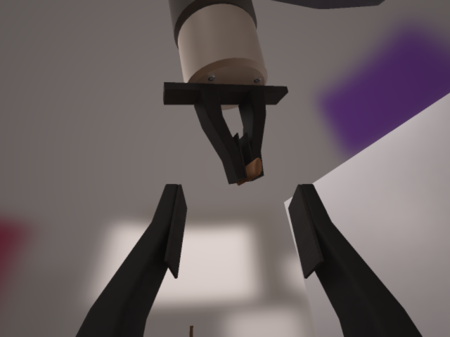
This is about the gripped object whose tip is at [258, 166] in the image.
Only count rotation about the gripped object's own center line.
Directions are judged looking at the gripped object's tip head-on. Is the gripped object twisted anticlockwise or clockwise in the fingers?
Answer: Clockwise
